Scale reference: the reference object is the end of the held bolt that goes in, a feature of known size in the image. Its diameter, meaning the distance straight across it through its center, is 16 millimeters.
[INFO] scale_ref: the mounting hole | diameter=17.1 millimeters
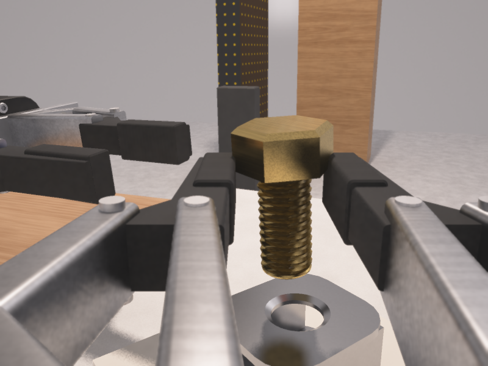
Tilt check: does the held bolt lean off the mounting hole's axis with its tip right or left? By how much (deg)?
right, 2 degrees

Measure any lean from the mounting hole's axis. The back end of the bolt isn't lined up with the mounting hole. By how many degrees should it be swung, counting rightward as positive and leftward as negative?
+2°

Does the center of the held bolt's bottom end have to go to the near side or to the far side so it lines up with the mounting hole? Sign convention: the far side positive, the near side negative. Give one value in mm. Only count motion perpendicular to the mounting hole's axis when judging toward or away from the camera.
+0.4

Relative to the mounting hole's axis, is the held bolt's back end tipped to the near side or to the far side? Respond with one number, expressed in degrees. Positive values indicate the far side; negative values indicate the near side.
-2

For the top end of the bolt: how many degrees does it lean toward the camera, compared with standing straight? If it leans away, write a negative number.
+2°

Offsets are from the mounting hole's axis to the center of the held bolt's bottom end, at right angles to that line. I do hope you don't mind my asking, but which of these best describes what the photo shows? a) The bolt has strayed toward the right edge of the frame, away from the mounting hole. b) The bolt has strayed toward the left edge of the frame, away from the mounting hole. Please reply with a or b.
b

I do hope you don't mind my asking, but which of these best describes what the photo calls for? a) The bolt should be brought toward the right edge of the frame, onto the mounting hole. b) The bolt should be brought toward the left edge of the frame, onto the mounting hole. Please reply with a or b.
a

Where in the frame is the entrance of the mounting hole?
[297, 311]

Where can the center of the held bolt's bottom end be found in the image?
[286, 266]

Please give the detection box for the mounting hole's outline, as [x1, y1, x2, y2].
[270, 296, 324, 327]

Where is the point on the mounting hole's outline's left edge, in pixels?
[270, 309]

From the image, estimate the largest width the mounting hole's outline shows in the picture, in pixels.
54 px

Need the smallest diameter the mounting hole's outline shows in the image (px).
30 px

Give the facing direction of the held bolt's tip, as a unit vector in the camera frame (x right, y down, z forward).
[0.06, 0.94, 0.33]

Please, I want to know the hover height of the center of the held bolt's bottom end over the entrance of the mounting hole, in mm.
15.8 mm

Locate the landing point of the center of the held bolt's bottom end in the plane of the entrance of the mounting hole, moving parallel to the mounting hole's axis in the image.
[285, 311]
